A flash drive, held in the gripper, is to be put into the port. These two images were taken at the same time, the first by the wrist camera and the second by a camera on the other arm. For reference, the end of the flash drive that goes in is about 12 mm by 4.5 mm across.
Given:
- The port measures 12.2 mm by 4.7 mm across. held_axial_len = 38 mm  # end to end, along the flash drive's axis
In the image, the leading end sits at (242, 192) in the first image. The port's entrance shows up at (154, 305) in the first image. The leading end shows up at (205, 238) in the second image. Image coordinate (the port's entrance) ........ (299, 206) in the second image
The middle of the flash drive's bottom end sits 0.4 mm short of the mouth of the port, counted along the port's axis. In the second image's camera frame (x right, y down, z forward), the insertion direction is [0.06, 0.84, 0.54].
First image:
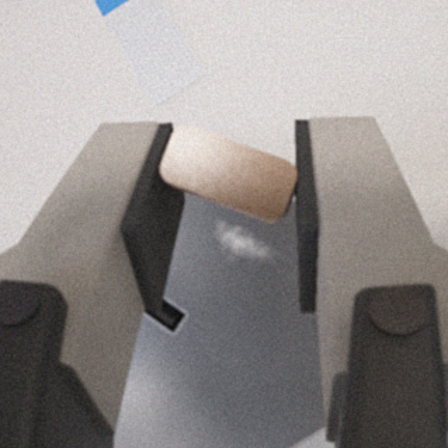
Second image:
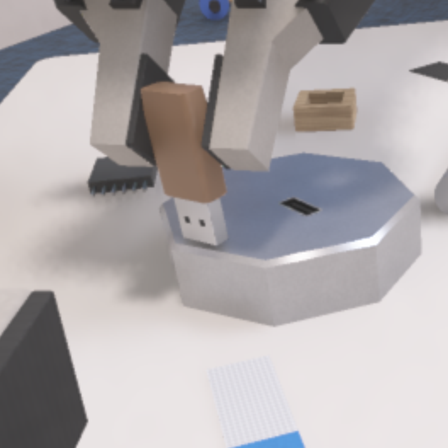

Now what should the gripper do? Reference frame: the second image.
Swing the flash drive's rear end 2.1° right, pivoting on its leading end. Turn it 13.6° clockwise, as seen from its rear end. Move the flash drive 25.4 mm right and 12.8 mm farther from the camera. Then push it straight in.

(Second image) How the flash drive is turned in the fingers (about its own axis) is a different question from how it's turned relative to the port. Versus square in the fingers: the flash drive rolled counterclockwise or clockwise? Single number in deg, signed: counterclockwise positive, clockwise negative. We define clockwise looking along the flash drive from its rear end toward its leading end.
-20.8
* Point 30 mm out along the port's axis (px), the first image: (97, 336)
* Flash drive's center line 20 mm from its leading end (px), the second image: (188, 163)
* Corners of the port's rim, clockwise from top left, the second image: (279, 203), (293, 197), (320, 210), (306, 215)
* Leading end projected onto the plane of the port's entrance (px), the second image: (206, 240)
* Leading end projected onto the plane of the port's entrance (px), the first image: (242, 192)
